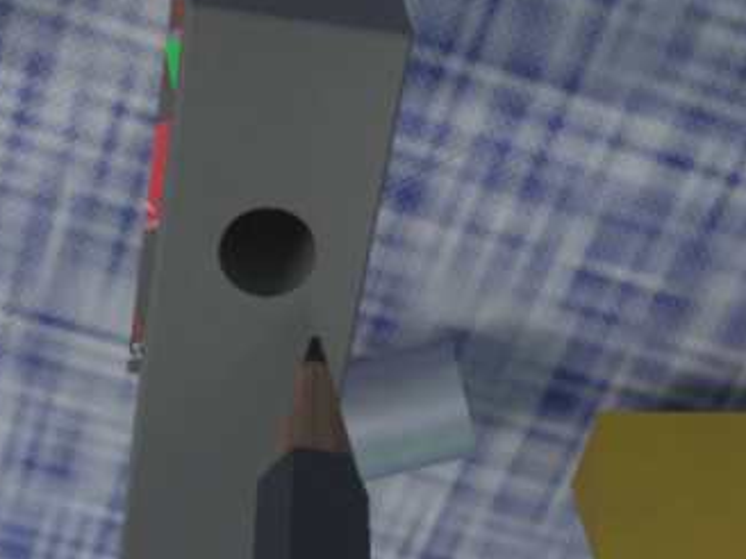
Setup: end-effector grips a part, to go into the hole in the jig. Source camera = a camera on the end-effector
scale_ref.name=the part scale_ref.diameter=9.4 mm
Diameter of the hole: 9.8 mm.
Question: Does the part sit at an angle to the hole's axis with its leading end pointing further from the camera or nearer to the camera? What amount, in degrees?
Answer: nearer, 5.1°

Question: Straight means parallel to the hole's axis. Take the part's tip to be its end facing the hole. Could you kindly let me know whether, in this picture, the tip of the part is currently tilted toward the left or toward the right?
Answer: The tip is tilted toward the right.

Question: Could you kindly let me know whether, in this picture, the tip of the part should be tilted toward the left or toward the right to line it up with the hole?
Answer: The tip should be tilted toward the left.

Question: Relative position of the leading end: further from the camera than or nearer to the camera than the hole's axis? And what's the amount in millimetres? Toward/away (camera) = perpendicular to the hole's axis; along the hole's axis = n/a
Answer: further, 3.2 mm

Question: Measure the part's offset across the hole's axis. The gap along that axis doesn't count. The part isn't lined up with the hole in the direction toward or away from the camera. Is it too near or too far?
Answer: Too far

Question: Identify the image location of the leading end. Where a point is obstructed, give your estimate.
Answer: (315, 340)

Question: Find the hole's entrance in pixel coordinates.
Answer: (267, 253)

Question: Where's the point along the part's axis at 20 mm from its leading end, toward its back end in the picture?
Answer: (313, 470)

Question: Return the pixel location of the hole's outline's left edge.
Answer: (218, 255)

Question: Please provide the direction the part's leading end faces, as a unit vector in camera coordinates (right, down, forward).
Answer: [0.04, -0.61, 0.79]

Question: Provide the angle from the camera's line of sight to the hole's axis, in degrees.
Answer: 24.8°

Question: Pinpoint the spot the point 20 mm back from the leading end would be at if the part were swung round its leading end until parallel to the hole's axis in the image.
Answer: (324, 452)

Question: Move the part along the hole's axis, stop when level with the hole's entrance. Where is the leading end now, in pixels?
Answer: (310, 279)
